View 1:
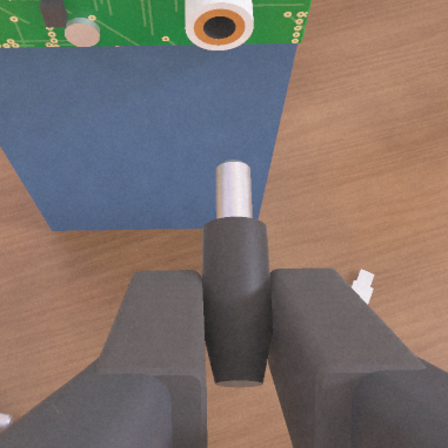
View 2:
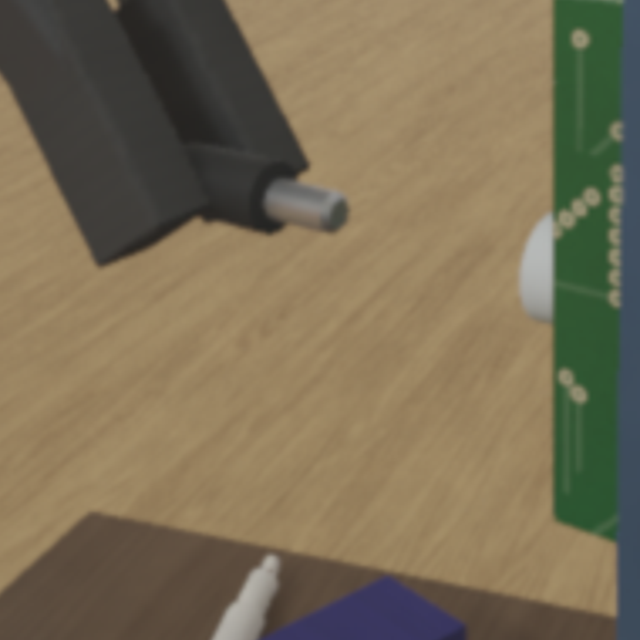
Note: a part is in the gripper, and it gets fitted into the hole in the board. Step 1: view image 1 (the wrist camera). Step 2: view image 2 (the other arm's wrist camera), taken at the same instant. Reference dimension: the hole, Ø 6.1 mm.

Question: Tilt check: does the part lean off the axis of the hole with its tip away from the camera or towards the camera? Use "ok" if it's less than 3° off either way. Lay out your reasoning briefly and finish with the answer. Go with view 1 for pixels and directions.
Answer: If it were straight, the part would be seen about 61° from end-on
It's seen about 61° from end-on
Its rear end leans 61 - 61 = 0°
Answer: ok
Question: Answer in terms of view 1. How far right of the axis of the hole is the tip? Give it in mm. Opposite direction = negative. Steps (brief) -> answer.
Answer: Tip at (232, 165), hole at (219, 27)
Gap along the axis ≈ 29.9 mm
Pushed straight in, it lands at (225, 24)
Its miss has a component of 6.3 px right
Scale that way ≈ 5.41 px/mm
Offset = 6.3 / 5.41 = 1.2 mm
Answer: 1.2
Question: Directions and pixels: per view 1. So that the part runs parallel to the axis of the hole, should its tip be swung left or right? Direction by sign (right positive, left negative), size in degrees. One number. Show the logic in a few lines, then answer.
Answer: Tip at (232, 165)
30 mm back along its center line: (238, 360)
If it were straight, that would be at (242, 360)
The difference has a component of 4.3 px left
At about 7.49 px/mm, that's 4.3 / 7.49 = 0.6 mm
Its rear end leans asin(0.6 / 30) = 1° that way, so its tip points right
Answer: -1
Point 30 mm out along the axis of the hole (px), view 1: (225, 168)
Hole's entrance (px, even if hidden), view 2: (550, 266)
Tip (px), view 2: (339, 214)
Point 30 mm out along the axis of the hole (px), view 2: (344, 217)
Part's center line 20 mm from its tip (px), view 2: (224, 186)
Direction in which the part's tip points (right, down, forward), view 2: [0.77, 0.13, -0.62]
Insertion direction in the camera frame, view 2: [0.79, 0.12, -0.60]
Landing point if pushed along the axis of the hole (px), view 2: (545, 262)
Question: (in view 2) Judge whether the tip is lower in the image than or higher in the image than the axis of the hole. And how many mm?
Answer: Higher, 0.3 mm
